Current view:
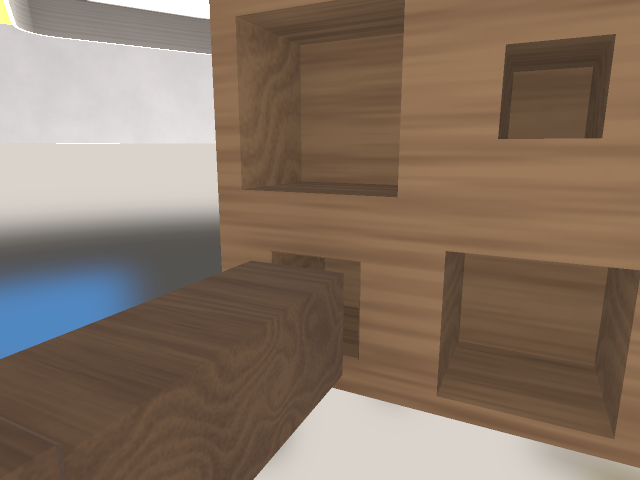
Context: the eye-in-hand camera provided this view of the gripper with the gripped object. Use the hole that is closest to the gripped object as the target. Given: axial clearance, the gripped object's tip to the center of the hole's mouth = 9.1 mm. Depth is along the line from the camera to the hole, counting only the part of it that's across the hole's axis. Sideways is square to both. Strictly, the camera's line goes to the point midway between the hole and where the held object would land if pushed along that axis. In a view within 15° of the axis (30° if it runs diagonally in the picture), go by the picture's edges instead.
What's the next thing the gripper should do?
It's lined up and straight, so slide it straight in.
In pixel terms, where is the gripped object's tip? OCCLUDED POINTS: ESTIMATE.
(297, 314)
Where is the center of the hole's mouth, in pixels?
(313, 304)
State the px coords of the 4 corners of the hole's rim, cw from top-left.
(271, 252), (359, 262), (357, 358), (273, 339)
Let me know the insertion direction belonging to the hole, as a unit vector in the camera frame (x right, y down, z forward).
[0.44, -0.18, 0.88]
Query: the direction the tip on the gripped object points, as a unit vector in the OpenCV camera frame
[0.44, -0.19, 0.88]
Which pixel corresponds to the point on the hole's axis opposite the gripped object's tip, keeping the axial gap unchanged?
(297, 315)
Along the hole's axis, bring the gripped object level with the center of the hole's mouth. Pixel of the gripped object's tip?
(313, 304)
